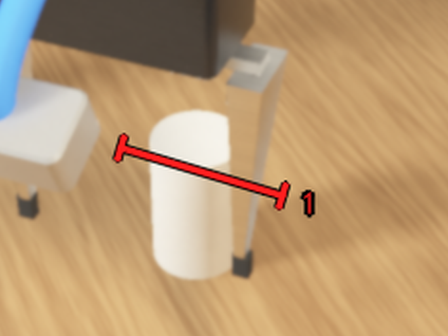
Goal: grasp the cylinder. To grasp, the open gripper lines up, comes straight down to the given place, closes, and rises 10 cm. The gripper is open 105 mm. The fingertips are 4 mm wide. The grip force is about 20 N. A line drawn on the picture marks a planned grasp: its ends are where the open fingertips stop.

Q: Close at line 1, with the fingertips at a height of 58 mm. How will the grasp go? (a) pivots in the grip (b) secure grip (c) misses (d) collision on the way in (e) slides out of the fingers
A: b
